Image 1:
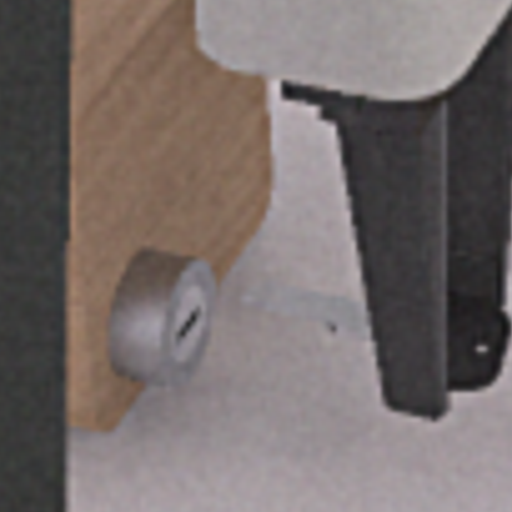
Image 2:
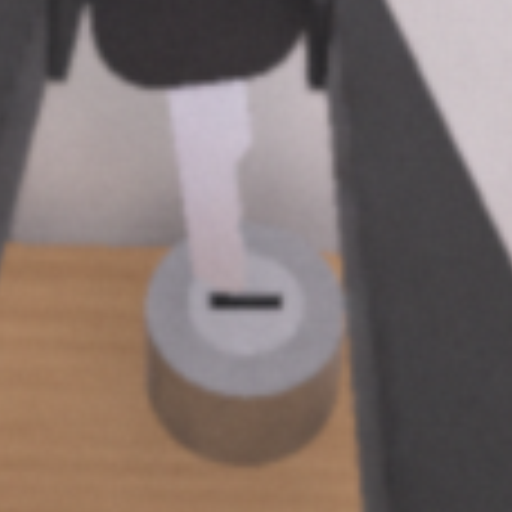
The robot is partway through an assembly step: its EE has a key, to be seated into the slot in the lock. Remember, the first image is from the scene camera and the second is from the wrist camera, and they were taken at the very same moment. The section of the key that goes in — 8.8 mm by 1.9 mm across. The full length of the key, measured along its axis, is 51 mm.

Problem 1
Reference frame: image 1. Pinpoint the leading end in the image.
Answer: x=246, y=295
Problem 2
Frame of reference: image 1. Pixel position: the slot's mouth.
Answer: x=188, y=324
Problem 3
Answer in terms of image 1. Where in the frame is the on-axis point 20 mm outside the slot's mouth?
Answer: x=283, y=345
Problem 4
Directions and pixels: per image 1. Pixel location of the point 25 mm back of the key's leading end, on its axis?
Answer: x=373, y=323
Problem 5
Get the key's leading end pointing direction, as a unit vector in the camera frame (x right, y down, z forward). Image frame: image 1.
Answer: [-0.97, -0.19, 0.15]
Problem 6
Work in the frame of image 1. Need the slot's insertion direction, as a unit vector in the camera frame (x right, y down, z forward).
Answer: [-0.93, -0.16, 0.34]
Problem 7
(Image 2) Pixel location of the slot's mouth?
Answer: x=245, y=302
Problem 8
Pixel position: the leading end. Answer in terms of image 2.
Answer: x=233, y=285
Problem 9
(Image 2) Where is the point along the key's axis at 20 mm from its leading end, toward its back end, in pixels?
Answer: x=213, y=132
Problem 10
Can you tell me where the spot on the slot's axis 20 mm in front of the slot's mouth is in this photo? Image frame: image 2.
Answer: x=251, y=175
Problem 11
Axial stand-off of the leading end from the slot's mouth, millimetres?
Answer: 11.9 mm
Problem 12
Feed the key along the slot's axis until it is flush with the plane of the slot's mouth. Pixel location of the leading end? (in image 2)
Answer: x=230, y=362
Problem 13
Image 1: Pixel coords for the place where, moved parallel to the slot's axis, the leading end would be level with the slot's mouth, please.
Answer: x=189, y=283
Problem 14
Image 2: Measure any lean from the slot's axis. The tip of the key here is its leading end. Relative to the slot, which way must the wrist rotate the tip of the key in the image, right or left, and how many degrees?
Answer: Left, 8.8 degrees
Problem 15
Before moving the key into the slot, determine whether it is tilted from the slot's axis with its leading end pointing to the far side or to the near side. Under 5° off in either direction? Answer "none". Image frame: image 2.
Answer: Near side
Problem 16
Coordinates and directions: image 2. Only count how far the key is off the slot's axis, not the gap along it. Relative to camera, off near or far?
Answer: Near
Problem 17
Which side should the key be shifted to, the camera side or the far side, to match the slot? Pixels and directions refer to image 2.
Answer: The far side, 8.5 mm.
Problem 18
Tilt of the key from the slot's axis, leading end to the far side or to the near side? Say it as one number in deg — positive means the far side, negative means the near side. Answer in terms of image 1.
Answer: -11.3
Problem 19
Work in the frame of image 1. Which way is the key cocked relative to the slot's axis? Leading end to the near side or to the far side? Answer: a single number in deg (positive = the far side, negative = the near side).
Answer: -11.3
